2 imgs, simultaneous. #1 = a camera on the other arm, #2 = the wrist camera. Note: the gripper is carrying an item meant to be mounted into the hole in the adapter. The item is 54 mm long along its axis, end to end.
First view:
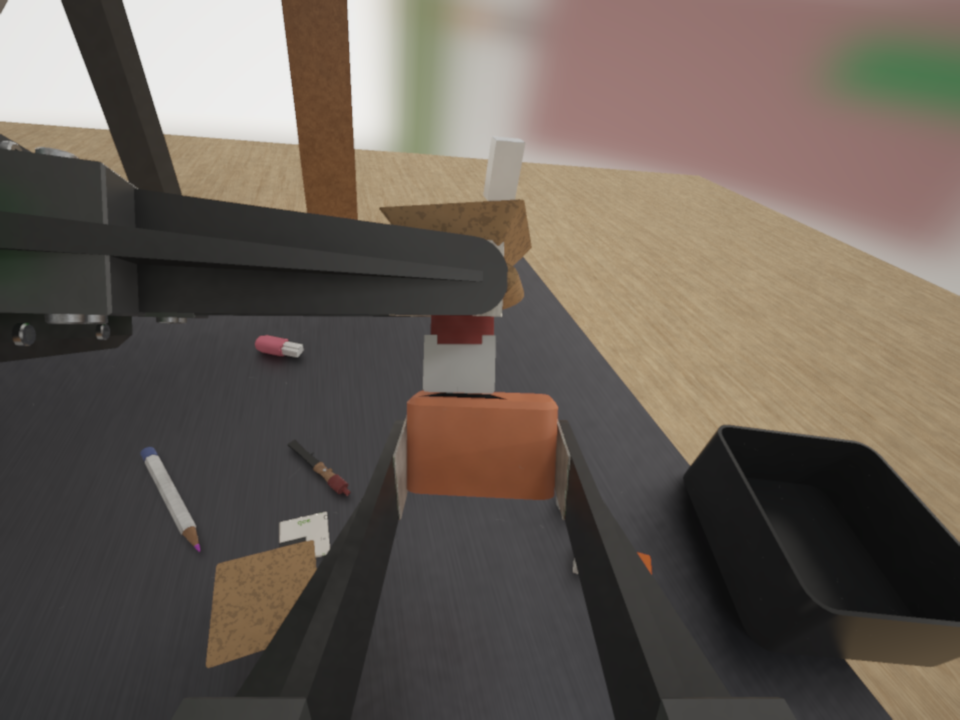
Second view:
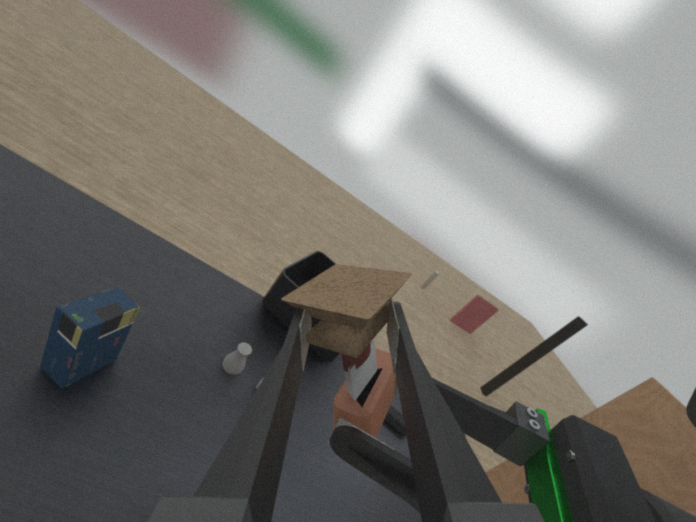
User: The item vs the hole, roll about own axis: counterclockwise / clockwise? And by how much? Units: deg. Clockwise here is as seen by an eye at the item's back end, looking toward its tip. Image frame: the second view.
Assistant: 6° clockwise
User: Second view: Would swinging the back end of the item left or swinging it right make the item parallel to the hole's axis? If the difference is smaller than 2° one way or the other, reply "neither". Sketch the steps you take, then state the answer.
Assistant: Tip at (360, 383)
50 mm back along its center line: (350, 294)
If it were straight, that would be at (364, 296)
The difference has a component of 14.0 px left
At about 2.24 px/mm, that's 14.0 / 2.24 = 6.2 mm
Its back end leans asin(6.2 / 50) = 7° that way, so its tip points right
So: right
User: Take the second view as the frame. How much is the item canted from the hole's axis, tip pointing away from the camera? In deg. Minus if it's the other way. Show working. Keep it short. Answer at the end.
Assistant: If it were straight, the item would be seen about 45° from end-on
It's seen about 48° from end-on
Its back end leans 48 - 45 = 3° farther from the camera, so its tip points closer to the camera
So: -3
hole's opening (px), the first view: (464, 395)
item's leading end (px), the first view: (460, 392)
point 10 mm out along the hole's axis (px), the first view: (465, 365)
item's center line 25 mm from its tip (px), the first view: (462, 317)
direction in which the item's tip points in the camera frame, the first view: [-0.02, 1.00, -0.05]
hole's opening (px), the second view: (364, 383)
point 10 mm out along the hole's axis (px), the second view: (365, 367)
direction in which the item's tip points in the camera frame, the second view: [0.11, 0.93, 0.34]
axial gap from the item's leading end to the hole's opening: 0.7 mm
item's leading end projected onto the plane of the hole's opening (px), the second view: (360, 384)
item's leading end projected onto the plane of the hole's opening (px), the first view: (460, 394)
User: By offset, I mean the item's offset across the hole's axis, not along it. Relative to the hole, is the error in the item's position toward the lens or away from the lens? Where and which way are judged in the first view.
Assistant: Away from the lens
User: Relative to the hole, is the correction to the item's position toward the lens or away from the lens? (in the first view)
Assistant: Toward the lens
